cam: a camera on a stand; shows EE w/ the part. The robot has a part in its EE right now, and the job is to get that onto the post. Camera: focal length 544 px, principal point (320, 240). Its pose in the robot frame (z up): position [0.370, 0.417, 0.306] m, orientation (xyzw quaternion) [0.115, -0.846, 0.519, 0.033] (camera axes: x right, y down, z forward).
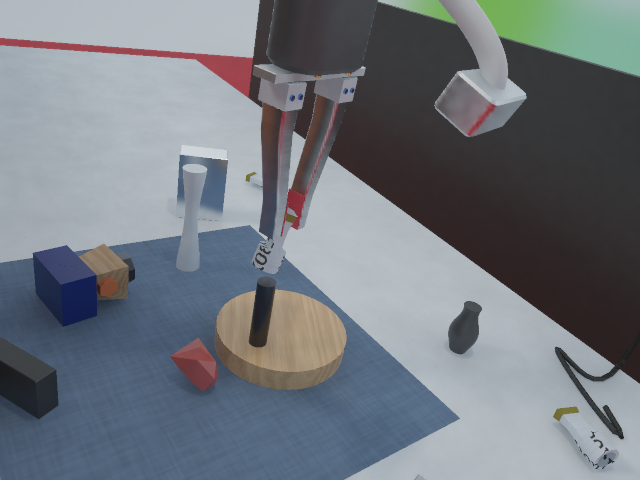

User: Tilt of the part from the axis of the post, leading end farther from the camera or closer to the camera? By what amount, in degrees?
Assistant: 11° closer
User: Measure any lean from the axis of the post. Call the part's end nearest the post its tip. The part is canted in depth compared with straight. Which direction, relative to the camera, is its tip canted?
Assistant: Toward the camera
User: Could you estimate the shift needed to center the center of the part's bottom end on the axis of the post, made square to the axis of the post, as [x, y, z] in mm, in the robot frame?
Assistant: [-4.1, 2.1, 0.0]
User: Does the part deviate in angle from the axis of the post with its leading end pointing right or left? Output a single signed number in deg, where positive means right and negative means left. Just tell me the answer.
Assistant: -14
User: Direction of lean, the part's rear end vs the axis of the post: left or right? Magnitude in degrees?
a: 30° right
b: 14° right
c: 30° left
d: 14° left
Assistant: b
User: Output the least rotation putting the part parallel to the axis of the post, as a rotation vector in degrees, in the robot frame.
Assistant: [-13, 12, 0]
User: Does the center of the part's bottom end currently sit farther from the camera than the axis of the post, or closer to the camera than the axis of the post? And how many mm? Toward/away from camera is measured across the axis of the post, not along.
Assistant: 2.7 mm farther
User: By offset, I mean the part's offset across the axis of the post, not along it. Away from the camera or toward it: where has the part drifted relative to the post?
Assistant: Away from it
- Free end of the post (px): (266, 281)
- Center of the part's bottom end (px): (264, 266)
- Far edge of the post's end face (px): (267, 276)
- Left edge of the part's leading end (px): (251, 261)
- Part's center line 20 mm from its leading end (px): (274, 243)
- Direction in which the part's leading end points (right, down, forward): [-0.40, 0.88, 0.25]
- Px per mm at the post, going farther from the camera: 0.7
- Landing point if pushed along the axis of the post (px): (262, 279)
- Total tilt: 18°
